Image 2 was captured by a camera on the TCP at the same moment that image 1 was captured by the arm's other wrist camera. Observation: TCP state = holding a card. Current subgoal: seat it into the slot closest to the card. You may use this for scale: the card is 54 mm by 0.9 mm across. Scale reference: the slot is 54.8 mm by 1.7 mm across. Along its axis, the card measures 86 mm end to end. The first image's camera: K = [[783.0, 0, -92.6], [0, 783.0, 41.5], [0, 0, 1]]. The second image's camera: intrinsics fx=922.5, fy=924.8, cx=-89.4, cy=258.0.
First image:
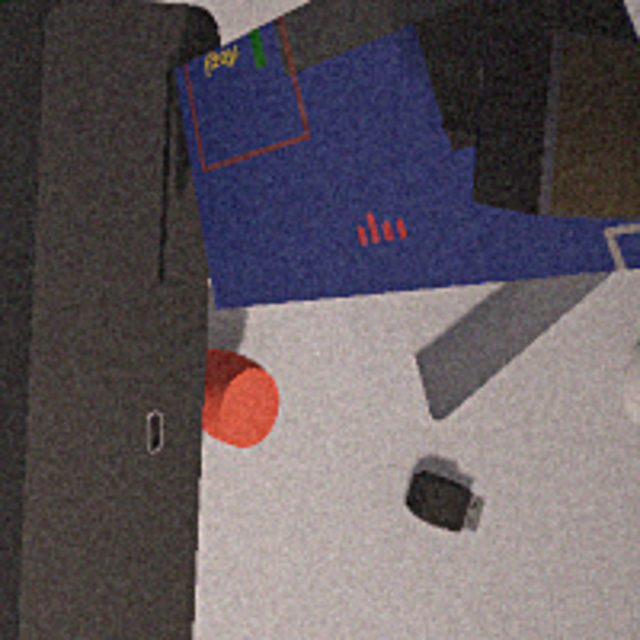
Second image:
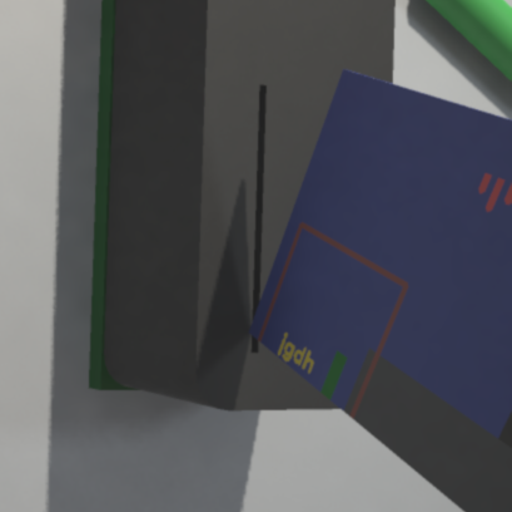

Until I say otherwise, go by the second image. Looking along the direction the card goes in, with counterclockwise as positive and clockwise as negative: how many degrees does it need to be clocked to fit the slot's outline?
3°

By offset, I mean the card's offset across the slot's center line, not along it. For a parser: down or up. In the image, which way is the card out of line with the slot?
up

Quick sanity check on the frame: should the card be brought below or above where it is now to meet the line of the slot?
Below

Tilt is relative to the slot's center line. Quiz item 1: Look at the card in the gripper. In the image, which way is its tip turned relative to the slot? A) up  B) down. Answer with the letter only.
A

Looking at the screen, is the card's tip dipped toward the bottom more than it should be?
No

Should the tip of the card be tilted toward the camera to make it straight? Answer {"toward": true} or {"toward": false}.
{"toward": true}

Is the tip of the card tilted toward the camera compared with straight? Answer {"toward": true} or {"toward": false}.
{"toward": false}
